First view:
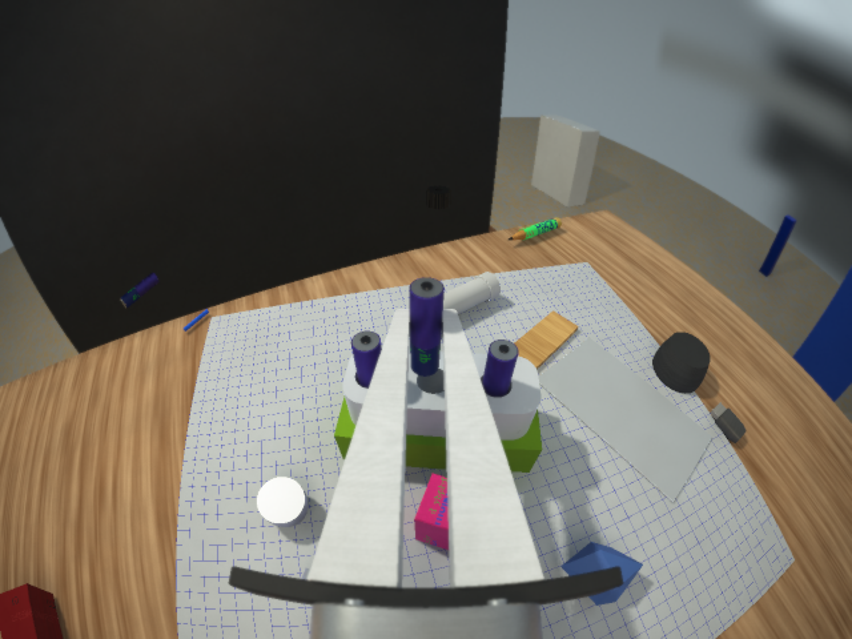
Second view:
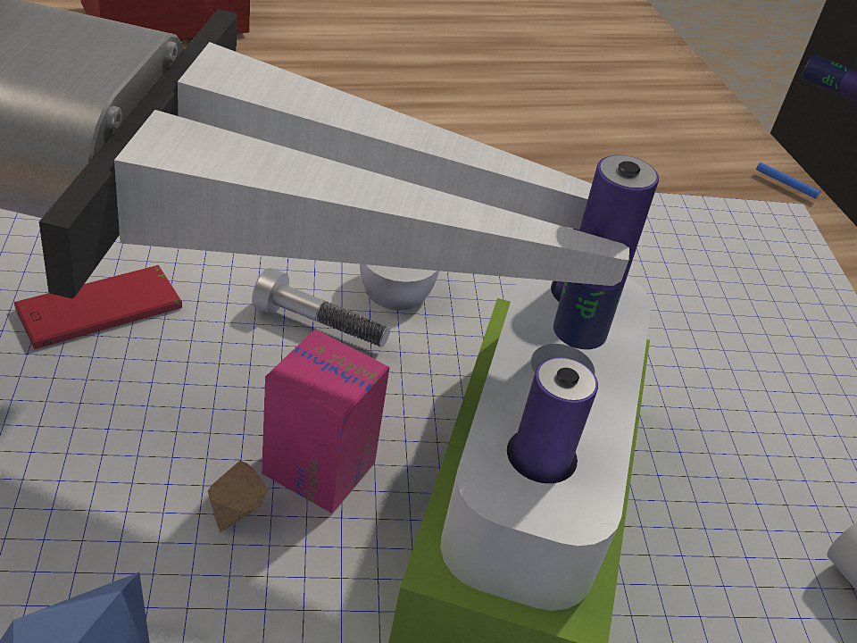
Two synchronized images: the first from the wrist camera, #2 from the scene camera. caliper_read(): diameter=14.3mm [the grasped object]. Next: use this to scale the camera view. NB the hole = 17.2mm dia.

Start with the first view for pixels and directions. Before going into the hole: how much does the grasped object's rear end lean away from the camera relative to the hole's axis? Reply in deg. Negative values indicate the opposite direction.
-1
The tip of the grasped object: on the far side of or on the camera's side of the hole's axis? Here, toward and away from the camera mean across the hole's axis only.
far side
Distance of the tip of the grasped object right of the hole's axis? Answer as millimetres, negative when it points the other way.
-4.4
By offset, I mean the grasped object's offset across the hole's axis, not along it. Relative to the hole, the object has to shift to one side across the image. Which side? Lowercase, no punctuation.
right
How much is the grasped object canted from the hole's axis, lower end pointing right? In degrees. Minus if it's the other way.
-1
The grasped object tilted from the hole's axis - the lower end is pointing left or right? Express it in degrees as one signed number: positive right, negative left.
-1
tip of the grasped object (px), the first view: (424, 365)
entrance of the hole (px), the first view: (433, 380)
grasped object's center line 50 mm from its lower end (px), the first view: (426, 287)
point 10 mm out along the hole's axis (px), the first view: (433, 367)
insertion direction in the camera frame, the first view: [-0.01, 0.73, 0.68]
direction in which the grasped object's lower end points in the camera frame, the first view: [-0.02, 0.72, 0.69]
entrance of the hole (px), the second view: (562, 366)
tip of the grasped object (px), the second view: (579, 331)
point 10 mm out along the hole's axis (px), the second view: (571, 338)
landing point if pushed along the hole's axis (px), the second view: (571, 356)
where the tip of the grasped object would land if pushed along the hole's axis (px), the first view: (424, 377)
